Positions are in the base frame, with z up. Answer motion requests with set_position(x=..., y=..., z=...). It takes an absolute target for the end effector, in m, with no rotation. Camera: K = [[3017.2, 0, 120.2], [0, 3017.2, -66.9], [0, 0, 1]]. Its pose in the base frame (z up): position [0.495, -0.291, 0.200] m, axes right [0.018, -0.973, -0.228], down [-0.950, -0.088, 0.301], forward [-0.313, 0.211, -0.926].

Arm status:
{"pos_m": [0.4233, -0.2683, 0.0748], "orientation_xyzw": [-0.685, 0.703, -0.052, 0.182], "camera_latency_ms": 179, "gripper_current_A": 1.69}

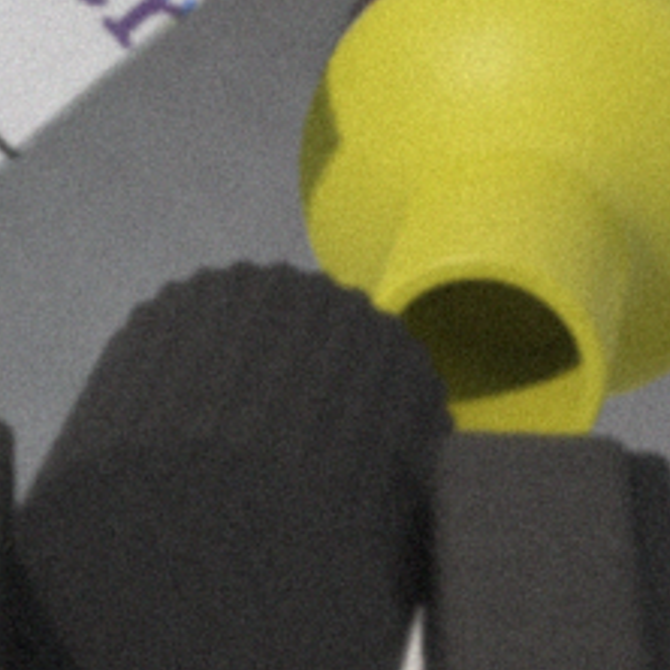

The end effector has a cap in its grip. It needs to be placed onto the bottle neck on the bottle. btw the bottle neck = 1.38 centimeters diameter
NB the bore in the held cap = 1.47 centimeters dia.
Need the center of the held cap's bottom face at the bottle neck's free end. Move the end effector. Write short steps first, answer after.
Now at [0.4233, -0.2683, 0.0748]
Move by [-0.0042, -0.0086, -0.0182]
x: 0.4233 - 0.0042 = 0.4191
y: -0.2683 - 0.0086 = -0.2769
z: 0.0748 - 0.0182 = 0.0566
=> set_position(x=0.4191, y=-0.2769, z=0.0566)
